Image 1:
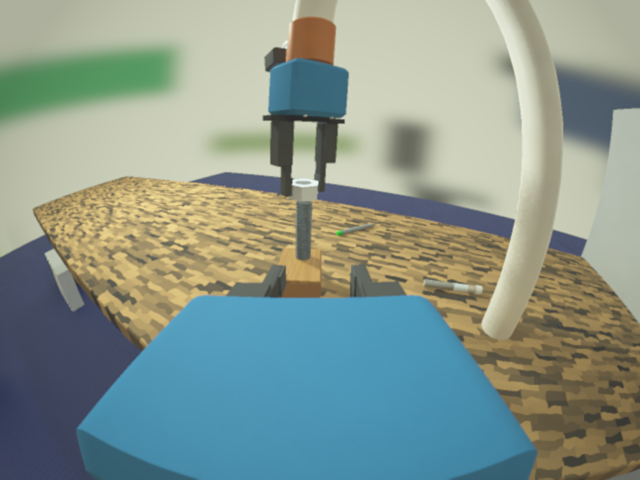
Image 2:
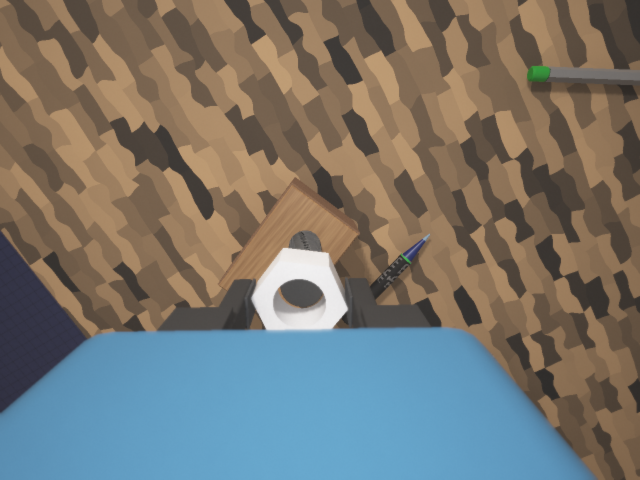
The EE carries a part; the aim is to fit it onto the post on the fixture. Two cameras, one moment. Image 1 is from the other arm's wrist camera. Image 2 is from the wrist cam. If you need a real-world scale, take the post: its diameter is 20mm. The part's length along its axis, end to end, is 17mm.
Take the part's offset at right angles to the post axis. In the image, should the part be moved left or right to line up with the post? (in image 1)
Right

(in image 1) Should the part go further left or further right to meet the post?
right

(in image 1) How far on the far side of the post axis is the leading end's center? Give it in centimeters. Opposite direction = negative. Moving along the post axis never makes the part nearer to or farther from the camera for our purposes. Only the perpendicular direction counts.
+0.21

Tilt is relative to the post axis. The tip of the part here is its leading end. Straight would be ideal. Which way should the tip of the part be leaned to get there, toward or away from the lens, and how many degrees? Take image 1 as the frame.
Toward the lens, 2°

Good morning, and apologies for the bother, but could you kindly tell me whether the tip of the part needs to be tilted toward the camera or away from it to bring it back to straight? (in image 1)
Toward
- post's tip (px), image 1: (304, 202)
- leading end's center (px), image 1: (303, 196)
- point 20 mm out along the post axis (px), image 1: (304, 185)
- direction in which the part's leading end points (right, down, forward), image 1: [-0.07, 0.89, 0.45]
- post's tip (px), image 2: (302, 287)
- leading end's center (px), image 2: (301, 286)
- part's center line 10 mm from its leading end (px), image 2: (300, 296)
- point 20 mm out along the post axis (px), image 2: (300, 305)
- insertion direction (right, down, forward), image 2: [-0.02, -0.24, 0.97]
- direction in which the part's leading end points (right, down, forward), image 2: [0.00, -0.27, 0.96]
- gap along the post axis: 0.59 cm
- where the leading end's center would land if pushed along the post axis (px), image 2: (302, 281)
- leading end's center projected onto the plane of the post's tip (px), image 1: (302, 201)

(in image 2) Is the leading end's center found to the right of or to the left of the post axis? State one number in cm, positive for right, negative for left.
-0.03

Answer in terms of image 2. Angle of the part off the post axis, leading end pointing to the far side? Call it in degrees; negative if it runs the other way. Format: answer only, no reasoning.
-2
